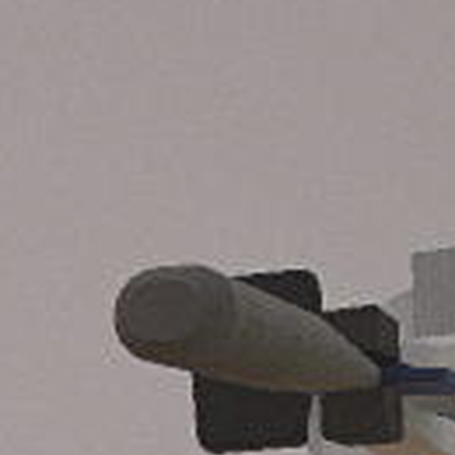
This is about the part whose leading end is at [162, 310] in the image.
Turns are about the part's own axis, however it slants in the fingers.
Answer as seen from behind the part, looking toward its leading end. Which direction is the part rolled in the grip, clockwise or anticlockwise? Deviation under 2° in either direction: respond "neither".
Anticlockwise
